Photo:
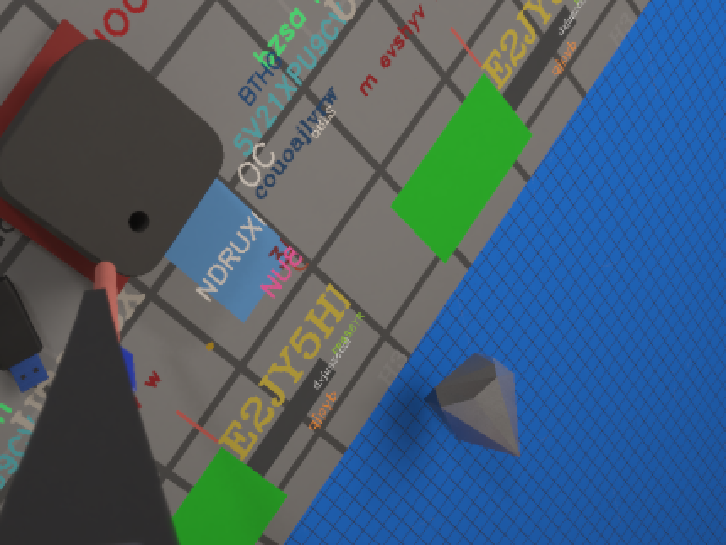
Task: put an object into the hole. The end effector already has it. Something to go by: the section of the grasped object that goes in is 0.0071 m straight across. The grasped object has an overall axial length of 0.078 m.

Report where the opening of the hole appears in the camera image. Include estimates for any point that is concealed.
(138, 221)
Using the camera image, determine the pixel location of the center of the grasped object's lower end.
(105, 270)
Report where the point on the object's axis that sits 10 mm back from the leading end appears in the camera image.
(105, 281)
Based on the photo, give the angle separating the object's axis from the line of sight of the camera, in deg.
19
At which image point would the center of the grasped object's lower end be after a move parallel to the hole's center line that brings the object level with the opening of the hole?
(102, 269)
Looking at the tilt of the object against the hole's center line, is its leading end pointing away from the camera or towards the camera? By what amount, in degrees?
14 deg away
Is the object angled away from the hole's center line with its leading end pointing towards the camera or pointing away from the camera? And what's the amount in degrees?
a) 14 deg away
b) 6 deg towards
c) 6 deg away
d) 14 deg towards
a
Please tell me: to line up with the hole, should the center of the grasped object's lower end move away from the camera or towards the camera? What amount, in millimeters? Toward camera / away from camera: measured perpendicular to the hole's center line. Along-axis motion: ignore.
7.2 mm away
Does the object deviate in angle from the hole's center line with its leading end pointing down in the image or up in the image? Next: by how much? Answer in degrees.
15 deg up
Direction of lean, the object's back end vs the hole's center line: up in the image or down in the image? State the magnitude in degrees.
15 deg down
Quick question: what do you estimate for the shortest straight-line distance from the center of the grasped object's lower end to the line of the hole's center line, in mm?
20.7
